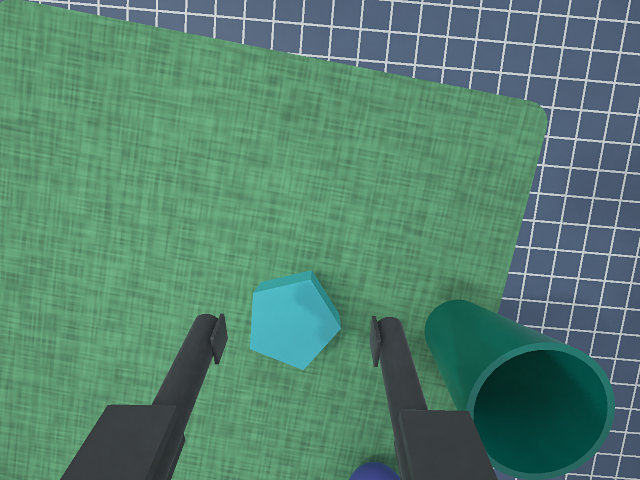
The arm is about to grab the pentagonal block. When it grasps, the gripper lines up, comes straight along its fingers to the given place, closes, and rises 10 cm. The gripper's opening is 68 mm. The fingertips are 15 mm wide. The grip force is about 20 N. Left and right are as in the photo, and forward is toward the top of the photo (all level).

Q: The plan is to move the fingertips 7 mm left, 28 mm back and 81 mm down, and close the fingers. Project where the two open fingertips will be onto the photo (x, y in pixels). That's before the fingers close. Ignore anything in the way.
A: (249, 320) and (343, 322)

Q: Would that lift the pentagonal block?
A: Yes.

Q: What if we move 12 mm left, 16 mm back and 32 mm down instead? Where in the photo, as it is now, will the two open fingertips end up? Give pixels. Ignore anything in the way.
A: (221, 331) and (340, 333)

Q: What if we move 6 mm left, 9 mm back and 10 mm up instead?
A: (208, 354) and (360, 356)
